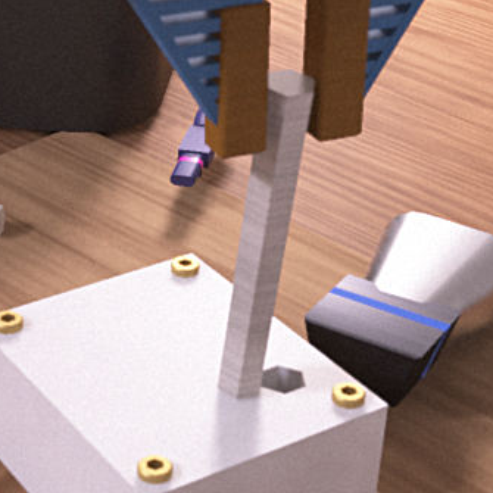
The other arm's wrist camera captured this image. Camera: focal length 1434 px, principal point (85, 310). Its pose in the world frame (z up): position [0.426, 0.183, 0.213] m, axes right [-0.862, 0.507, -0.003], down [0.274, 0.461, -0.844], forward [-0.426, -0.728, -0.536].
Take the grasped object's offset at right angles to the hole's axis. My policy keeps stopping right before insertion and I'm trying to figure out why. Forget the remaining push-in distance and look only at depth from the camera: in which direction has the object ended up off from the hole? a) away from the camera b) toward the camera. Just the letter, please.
b
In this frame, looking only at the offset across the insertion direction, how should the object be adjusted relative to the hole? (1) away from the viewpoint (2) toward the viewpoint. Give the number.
1
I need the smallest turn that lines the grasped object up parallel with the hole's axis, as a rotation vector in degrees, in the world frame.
[7, 0, 0]
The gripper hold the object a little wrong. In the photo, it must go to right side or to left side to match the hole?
Right side
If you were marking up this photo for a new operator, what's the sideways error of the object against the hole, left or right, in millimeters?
Left, 8.4 mm
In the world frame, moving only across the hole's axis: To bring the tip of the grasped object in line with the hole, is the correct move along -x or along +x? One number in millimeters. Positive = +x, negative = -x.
-9.0
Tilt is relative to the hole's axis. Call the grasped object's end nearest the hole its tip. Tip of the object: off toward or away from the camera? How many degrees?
Away, 5.3°
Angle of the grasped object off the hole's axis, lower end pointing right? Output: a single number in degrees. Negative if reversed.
-4.4
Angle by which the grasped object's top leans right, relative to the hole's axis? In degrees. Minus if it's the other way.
4.4
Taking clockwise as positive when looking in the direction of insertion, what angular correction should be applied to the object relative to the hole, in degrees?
-10.9°
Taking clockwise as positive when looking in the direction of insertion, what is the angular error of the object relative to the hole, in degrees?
10.9°
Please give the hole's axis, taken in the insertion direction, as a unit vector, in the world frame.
[0.00, 0.00, -1.00]
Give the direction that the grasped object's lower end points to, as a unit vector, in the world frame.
[0.00, -0.12, -0.99]
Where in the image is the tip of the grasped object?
(239, 383)
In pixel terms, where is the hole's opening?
(281, 378)
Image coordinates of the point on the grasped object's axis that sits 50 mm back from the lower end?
(274, 171)
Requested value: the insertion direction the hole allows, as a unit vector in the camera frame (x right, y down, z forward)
[0.00, 0.84, 0.54]
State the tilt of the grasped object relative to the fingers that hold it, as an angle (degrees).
10.0 deg
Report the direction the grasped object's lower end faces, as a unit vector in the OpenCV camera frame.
[-0.06, 0.78, 0.62]
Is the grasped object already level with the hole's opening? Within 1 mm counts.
yes
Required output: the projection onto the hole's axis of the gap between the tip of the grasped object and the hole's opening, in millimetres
0.7 mm
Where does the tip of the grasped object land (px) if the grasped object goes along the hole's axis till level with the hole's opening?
(238, 386)
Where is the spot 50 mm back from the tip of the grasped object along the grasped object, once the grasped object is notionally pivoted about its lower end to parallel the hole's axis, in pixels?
(254, 157)
